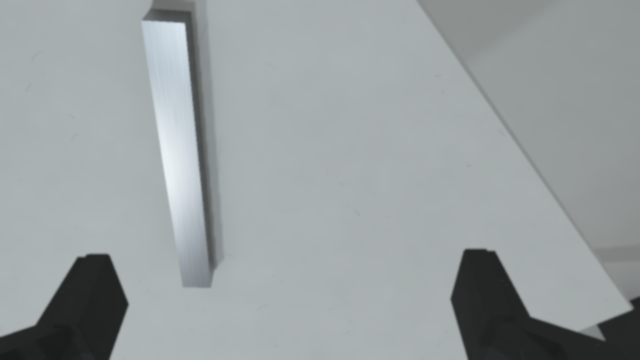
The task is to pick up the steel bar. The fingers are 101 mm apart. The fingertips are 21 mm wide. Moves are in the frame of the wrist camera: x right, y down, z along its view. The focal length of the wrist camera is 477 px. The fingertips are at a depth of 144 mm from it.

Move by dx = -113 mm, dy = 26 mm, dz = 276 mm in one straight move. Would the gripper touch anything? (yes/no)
yes
